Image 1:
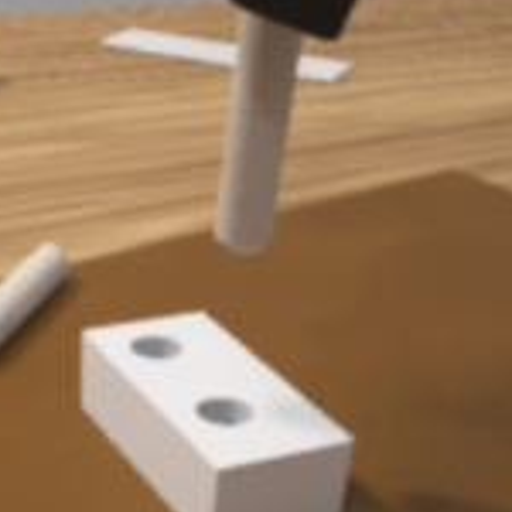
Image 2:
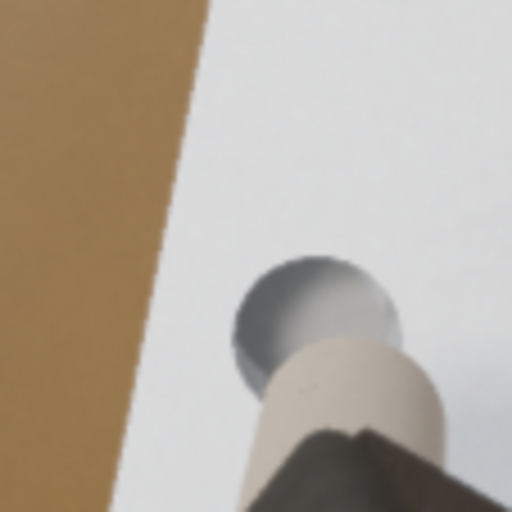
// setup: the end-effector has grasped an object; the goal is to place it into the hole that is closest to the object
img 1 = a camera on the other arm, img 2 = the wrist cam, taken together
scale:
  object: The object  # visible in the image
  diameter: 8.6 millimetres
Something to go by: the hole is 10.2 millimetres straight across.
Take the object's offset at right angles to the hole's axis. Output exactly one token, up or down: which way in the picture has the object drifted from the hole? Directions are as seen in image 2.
up
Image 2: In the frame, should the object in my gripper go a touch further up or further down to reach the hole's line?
down
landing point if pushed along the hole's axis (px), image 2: (327, 325)
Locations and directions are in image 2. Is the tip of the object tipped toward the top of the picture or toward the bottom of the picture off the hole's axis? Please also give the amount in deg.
9° up
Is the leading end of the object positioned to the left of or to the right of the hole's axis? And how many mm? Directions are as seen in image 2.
0.6 mm right
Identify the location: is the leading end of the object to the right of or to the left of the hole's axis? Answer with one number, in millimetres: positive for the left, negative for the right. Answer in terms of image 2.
-0.6
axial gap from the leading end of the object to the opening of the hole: 28.5 mm
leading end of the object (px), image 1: (241, 241)
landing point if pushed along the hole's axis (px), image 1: (224, 408)
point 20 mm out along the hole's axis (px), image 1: (236, 297)
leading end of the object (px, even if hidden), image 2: (353, 415)
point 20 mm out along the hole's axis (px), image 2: (331, 400)
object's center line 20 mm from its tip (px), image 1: (259, 113)
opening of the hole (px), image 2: (316, 340)
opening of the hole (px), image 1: (224, 411)
